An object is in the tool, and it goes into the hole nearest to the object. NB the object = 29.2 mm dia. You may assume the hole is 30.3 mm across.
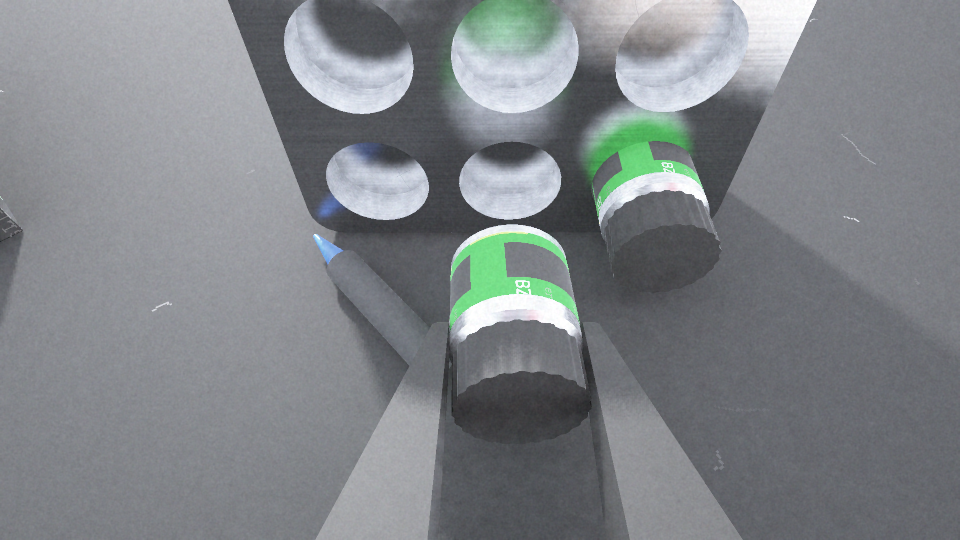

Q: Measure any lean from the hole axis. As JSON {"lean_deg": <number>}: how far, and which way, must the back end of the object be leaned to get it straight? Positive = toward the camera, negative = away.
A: {"lean_deg": -6}
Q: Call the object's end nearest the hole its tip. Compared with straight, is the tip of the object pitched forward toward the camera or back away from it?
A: The tip is pitched back away from the camera.
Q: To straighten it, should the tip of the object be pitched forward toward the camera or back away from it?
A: The tip should be pitched forward toward the camera.
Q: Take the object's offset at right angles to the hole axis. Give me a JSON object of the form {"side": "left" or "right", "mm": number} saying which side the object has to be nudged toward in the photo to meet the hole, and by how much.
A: {"side": "right", "mm": 1.2}
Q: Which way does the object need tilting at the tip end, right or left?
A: Right
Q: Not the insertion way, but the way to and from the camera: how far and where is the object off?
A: 1.7 mm too close to the camera
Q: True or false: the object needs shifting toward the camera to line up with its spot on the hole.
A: False
